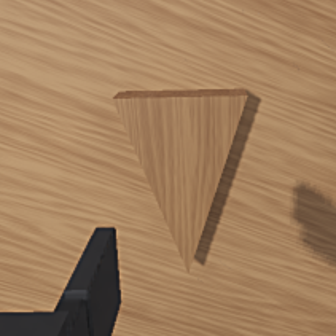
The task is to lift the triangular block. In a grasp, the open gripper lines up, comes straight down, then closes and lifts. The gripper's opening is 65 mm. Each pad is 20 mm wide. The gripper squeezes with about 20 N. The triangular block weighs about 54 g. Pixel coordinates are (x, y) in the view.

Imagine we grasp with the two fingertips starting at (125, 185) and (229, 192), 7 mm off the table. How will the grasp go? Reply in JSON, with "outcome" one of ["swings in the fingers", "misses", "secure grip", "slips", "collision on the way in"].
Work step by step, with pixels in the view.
Way in: clear.
The fingers overlap it by 14 mm from their tips.
Width at the pads: 40 mm
Once gripped, the pads press on it about 20° from head-on.
Weight: about 54 g
Center of mass: (184, 155), 23 mm horizontally from the middle of where it's gripped
The pads can hold that.
Answer: {"outcome": "secure grip"}
